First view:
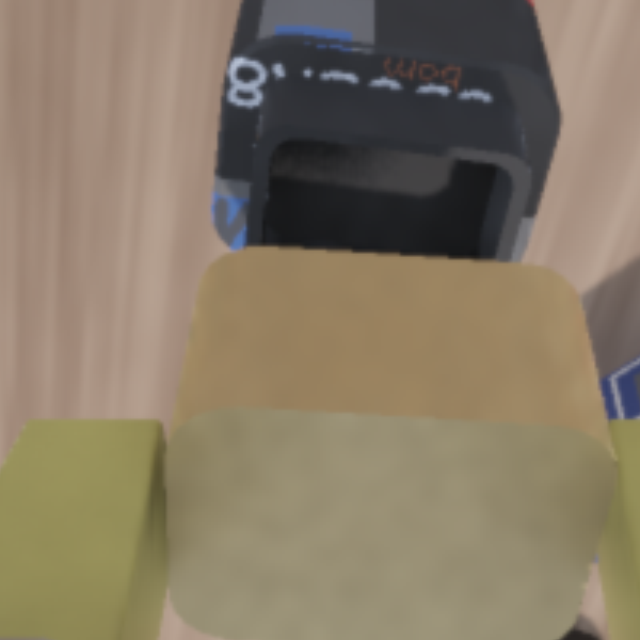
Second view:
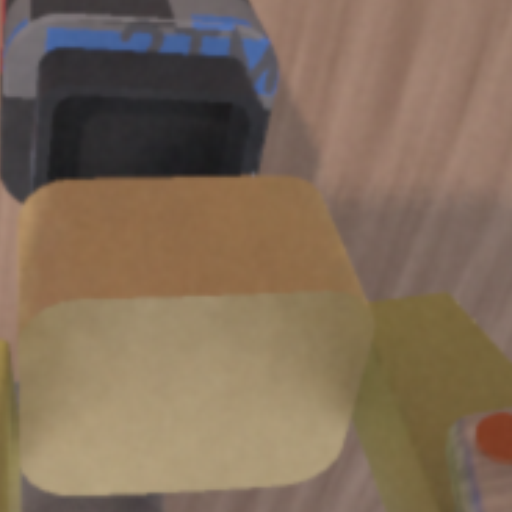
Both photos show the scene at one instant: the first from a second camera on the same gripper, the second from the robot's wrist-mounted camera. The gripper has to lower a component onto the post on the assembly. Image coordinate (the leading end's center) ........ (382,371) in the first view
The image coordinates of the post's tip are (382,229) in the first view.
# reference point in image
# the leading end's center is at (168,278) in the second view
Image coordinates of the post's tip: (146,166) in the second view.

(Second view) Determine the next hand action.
Twist the component 4.1° clockwise, as seen from its rear end. Then guide it straight on.
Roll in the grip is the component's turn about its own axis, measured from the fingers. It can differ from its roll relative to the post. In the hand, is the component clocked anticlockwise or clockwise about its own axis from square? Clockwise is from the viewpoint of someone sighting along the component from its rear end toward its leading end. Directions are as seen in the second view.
clockwise
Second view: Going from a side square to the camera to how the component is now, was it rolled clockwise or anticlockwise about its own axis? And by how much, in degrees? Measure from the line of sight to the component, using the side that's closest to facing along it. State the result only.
13.0° clockwise
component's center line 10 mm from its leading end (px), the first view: (383,471)
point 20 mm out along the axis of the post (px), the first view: (383,385)
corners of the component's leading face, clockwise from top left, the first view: (197,239), (592,265), (540,484), (199,464)
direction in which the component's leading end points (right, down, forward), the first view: [0.00, -0.58, 0.81]
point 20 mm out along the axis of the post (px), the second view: (170,284)
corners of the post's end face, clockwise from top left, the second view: (41,83), (269,95), (239,239), (29,232)
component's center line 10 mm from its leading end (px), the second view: (183,352)
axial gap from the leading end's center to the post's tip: 18.8 mm
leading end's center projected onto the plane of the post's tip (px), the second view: (146,168)
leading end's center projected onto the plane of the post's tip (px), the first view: (382,227)
